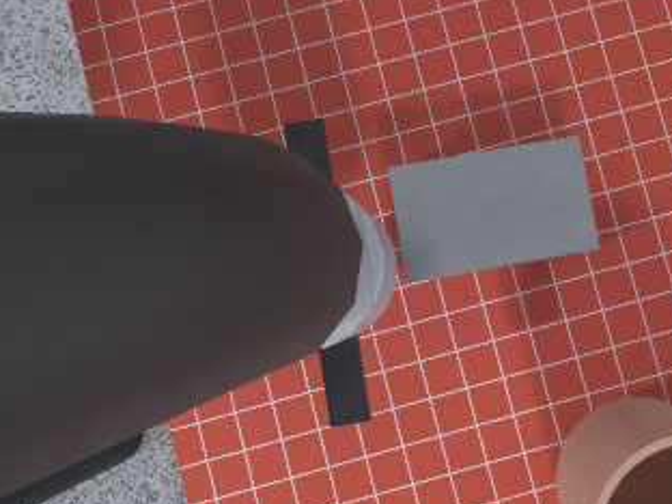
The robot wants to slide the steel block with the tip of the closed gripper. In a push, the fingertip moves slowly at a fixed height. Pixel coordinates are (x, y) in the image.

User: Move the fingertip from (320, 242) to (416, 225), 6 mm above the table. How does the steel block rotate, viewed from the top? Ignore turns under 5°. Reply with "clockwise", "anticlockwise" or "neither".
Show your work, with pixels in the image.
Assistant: In the image, it goes mostly right.
The center of mass is at (491, 211).
The push's line passes through the center of mass.
Pushing right, through the center of mass, slides it with almost no turn.
Answer: neither
